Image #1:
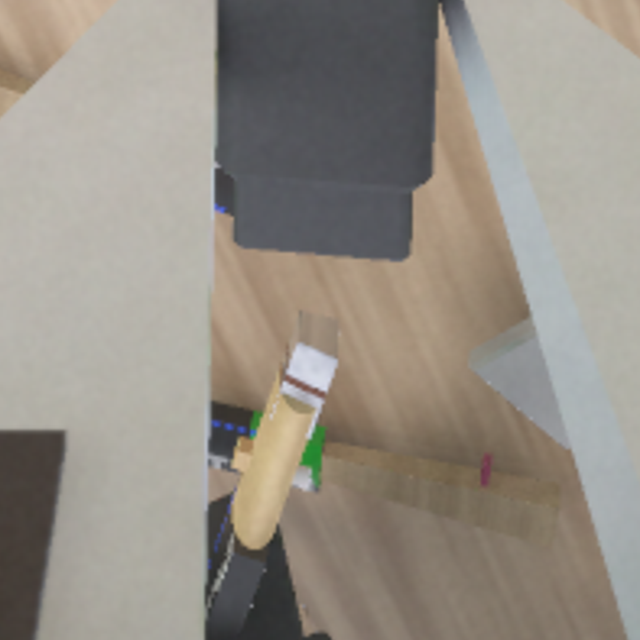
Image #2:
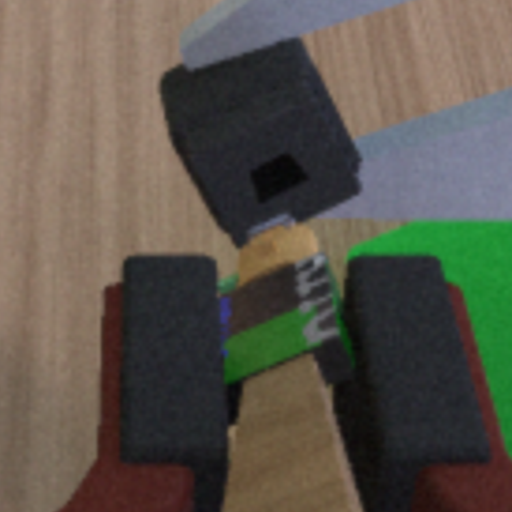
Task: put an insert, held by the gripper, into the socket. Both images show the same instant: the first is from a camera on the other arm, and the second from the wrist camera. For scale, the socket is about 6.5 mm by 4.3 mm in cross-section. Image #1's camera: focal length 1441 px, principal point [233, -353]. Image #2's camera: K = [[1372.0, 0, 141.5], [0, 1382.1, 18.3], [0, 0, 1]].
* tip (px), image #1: [319, 332]
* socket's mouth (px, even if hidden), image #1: [328, 204]
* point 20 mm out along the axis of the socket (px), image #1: [323, 424]
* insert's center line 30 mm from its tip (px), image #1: [218, 612]
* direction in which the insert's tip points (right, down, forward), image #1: [0.29, -0.94, -0.20]
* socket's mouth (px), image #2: [276, 176]
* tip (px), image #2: [275, 236]
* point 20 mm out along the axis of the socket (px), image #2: [310, 264]
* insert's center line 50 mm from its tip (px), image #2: [286, 417]
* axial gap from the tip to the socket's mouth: 13 mm
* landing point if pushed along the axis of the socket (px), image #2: [256, 180]
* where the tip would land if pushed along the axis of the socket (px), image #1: [322, 189]

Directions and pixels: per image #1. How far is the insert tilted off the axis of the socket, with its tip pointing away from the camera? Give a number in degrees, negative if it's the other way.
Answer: -3

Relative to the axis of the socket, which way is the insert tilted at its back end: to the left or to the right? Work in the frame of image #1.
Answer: left

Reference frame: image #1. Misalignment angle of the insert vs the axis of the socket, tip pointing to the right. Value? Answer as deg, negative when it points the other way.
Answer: +17

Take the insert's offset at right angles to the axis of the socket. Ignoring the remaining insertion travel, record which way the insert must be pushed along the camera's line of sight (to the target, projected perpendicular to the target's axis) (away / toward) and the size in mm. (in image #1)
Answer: Toward, 2 mm

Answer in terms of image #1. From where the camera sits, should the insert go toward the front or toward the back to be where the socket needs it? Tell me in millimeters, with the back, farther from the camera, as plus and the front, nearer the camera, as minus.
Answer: -2 mm

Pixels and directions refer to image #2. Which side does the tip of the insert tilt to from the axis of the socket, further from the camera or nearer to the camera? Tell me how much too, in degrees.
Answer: further, 16 degrees

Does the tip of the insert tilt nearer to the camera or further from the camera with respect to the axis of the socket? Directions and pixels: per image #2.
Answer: further
